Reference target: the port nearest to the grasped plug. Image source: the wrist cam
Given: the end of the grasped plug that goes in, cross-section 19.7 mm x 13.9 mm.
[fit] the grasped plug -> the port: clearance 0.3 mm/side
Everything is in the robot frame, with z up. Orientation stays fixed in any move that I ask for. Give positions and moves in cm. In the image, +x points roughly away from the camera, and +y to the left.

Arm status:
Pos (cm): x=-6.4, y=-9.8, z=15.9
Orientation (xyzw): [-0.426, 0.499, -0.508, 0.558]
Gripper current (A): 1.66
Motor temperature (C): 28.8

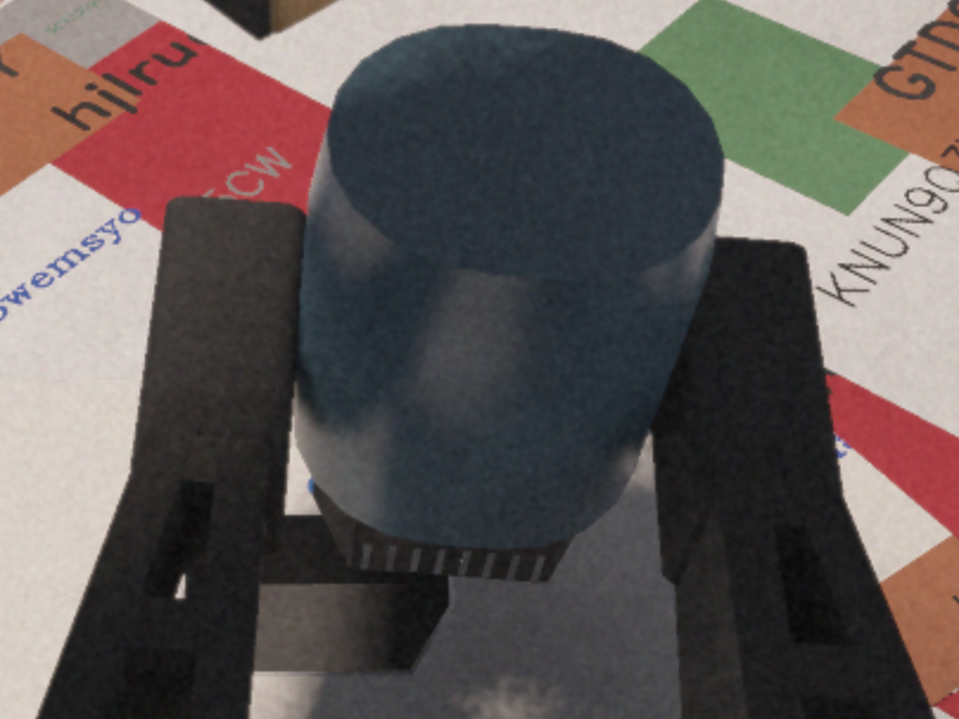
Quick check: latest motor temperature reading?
28.8 C
